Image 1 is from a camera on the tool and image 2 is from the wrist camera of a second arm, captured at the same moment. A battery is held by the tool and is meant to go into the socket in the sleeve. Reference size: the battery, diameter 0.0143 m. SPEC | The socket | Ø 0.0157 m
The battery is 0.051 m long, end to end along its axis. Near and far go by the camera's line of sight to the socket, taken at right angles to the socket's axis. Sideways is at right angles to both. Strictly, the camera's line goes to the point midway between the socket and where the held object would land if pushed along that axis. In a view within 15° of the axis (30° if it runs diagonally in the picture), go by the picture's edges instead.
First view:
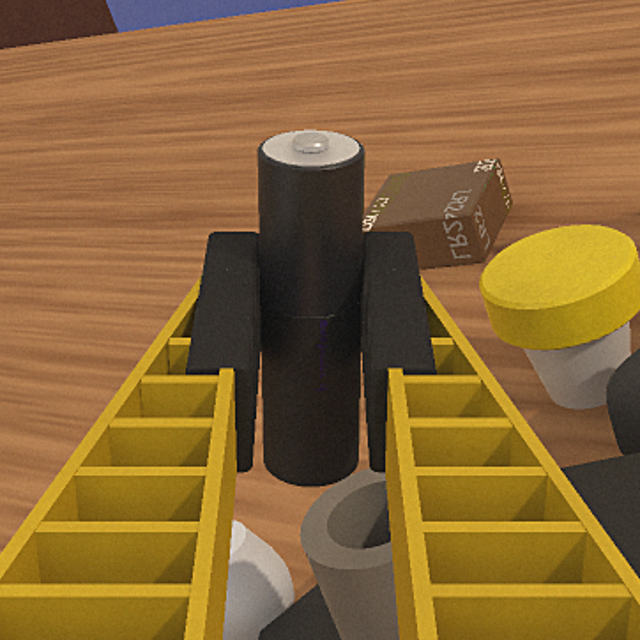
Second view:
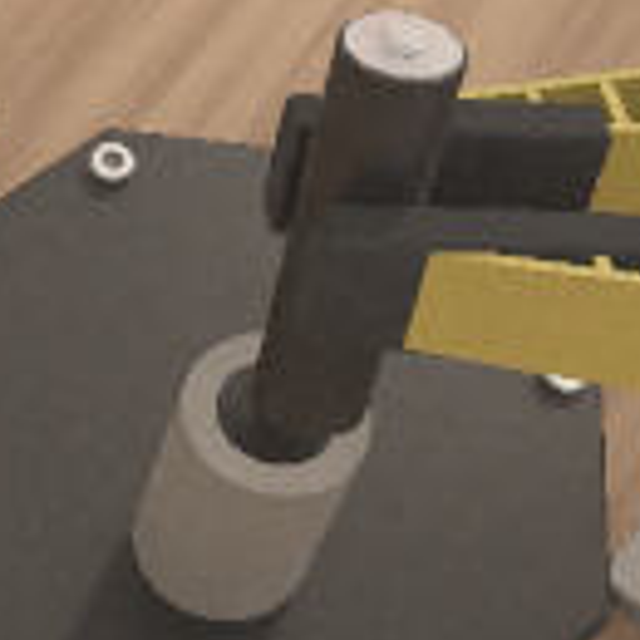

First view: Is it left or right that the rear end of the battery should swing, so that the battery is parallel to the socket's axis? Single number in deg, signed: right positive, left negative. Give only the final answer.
-18
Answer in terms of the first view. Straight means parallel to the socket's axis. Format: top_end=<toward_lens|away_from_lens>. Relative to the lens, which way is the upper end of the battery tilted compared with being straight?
top_end=toward_lens
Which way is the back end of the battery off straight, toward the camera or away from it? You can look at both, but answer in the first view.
Toward the camera, by 5°.
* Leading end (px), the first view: (311, 460)
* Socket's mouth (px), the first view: (375, 513)
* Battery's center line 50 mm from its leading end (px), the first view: (311, 147)
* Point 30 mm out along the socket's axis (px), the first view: (313, 351)
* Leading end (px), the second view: (307, 401)
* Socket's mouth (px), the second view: (276, 412)
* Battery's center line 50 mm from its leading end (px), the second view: (403, 44)
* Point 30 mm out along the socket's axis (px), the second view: (334, 278)
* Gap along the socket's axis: 12.6 mm
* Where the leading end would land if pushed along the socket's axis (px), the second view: (283, 454)
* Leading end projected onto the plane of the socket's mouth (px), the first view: (337, 525)
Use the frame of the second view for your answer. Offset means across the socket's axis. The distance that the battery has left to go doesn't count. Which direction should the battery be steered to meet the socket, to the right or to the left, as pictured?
It should be steered to the left.
